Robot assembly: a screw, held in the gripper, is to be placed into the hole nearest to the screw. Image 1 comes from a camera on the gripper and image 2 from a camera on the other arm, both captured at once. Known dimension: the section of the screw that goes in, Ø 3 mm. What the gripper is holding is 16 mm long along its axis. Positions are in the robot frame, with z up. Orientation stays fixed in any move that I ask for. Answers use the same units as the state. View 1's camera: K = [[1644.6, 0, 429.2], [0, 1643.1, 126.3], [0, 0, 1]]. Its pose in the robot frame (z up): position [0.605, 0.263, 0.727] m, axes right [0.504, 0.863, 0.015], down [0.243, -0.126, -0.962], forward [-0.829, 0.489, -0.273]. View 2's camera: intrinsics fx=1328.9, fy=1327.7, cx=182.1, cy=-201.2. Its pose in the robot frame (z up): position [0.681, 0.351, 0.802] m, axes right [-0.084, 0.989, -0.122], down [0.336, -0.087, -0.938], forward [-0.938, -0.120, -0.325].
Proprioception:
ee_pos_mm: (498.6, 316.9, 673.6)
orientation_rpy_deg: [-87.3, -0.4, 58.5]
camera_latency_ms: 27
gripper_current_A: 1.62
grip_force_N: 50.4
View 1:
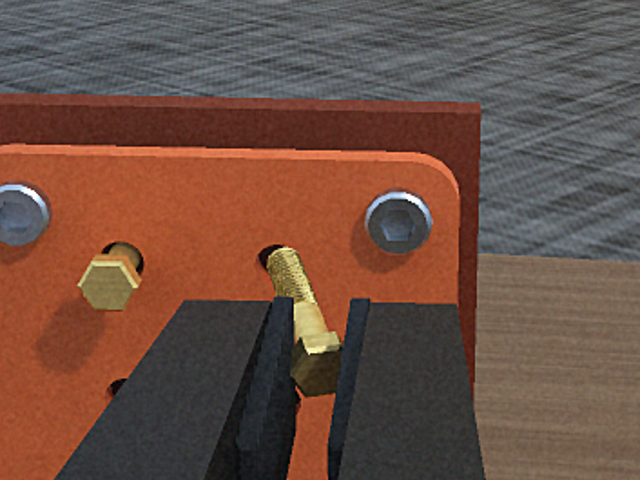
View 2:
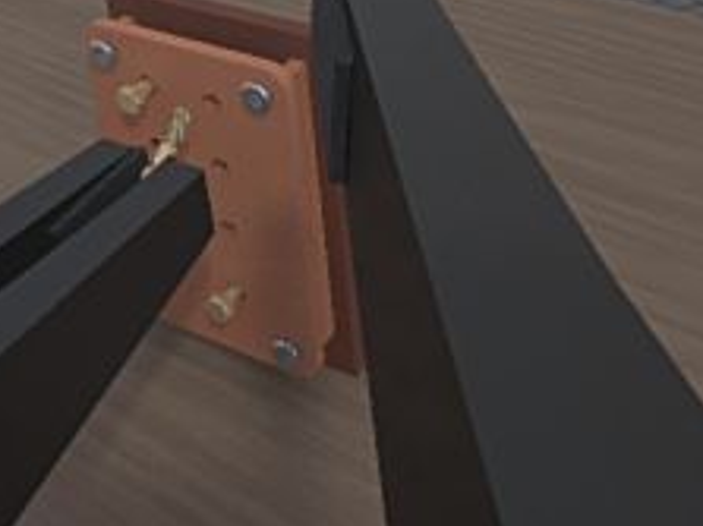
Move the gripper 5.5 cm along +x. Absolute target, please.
(553.6, 316.9, 673.6)
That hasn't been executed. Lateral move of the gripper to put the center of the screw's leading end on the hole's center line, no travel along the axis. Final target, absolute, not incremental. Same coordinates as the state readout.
(497.7, 315.5, 669.3)
